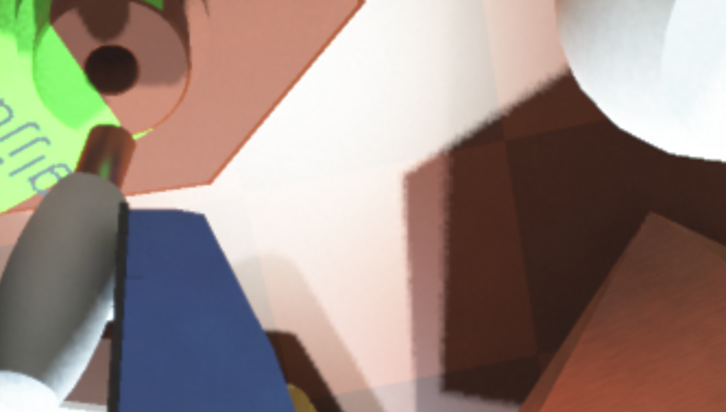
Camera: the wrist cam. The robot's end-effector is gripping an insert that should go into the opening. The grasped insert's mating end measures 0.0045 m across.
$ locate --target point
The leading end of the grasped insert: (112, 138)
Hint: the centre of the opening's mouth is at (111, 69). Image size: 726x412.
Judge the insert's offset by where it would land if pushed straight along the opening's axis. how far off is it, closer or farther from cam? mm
farther, 3 mm
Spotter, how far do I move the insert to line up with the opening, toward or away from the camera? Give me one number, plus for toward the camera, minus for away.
+3 mm
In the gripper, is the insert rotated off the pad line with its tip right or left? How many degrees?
Right, 14°
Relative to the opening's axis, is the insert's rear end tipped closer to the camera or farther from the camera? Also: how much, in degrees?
Farther, 25°
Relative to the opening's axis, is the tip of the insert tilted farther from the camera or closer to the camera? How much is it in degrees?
Closer, 25°
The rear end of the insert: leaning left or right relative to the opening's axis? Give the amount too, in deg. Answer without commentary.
Left, 14°
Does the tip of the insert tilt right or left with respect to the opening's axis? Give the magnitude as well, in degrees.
Right, 14°
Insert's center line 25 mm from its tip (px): (26, 375)
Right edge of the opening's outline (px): (138, 70)
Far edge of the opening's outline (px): (110, 93)
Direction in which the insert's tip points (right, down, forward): [0.25, -0.74, 0.62]
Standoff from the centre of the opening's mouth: 7 mm
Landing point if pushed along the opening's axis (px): (113, 102)
